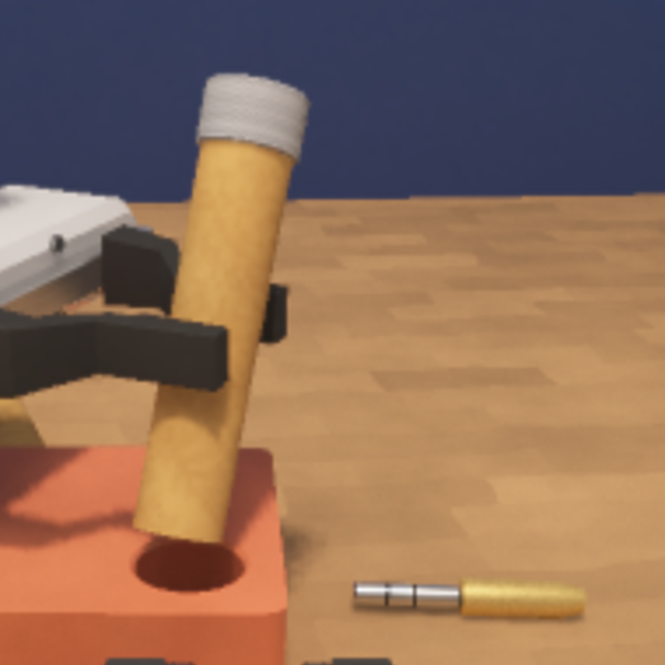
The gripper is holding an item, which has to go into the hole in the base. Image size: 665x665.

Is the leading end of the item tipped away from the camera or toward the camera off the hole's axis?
Toward
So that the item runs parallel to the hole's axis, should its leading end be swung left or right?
Right
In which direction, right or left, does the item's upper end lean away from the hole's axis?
Right
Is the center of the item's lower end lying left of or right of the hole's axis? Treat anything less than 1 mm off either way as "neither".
Left
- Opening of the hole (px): (189, 562)
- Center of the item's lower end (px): (177, 533)
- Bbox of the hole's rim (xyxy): [134, 537, 244, 590]
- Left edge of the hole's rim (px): (133, 563)
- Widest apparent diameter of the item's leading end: 90 px
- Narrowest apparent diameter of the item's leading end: 7 px
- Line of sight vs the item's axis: 85.3°
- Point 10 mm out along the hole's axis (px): (189, 524)
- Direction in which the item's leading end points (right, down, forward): [-0.18, 0.98, 0.08]
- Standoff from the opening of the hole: 9 mm
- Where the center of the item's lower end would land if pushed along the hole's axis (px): (177, 566)
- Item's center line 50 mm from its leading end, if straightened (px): (175, 323)
